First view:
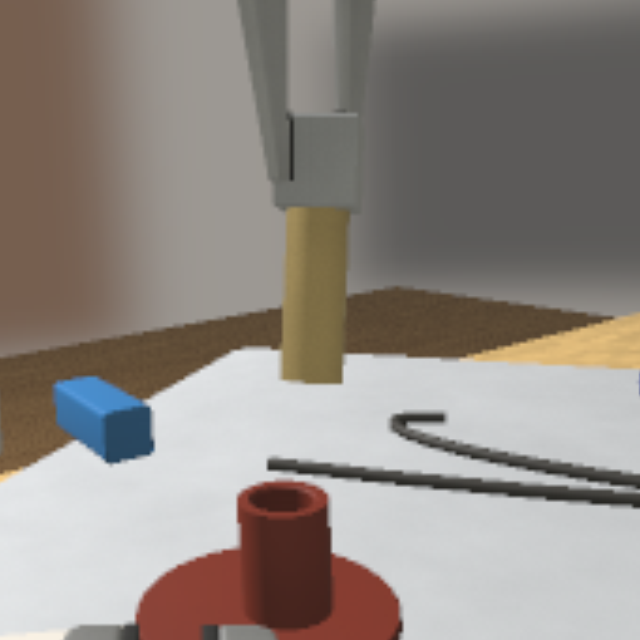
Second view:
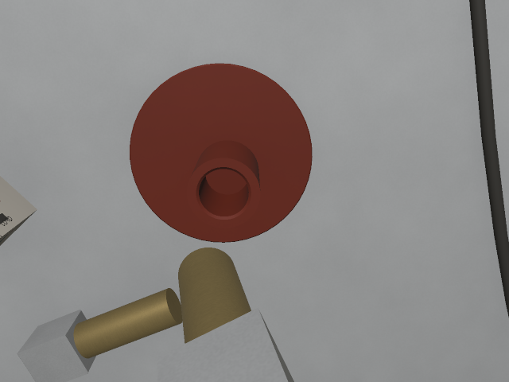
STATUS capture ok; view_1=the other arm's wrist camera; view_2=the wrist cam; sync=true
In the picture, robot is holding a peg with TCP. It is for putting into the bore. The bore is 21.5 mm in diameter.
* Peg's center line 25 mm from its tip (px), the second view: x=215, y=310
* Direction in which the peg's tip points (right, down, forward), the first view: [-0.04, 1.00, -0.02]
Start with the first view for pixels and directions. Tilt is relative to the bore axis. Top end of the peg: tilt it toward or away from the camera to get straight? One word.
toward
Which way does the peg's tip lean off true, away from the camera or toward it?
Toward
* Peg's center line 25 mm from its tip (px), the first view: x=314, y=302
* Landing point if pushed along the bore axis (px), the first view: x=316, y=511
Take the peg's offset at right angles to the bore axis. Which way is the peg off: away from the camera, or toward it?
toward
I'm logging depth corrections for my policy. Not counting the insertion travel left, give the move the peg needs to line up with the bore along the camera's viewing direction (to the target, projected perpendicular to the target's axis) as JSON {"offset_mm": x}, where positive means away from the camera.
{"offset_mm": 11.6}
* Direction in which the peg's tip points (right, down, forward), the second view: [-0.19, -0.27, 0.94]
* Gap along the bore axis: 44.4 mm
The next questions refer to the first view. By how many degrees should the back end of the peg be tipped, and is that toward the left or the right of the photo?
4.8°, toward the left.
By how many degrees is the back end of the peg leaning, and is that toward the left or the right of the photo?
4.8°, toward the right.
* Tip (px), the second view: x=207, y=274
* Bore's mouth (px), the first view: x=282, y=498
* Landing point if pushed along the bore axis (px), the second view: x=215, y=227
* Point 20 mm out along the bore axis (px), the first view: x=280, y=442
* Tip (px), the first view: x=311, y=380
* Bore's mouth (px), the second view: x=223, y=193
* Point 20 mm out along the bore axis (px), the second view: x=221, y=209
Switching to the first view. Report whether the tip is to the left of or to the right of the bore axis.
Right
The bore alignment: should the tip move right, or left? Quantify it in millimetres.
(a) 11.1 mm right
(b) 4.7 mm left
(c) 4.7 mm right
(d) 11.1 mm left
d
